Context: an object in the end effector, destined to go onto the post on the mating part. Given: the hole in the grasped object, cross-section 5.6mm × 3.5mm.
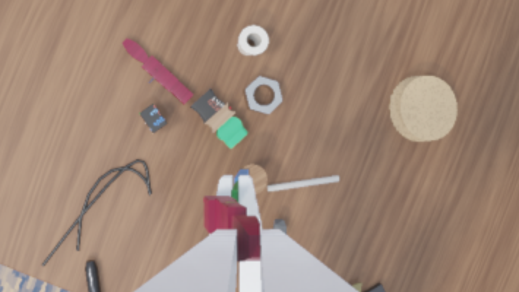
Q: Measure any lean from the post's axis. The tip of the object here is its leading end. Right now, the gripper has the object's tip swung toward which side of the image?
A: Left
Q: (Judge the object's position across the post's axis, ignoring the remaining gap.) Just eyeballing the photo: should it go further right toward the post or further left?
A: It should go further right.
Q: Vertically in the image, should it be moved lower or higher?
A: Higher
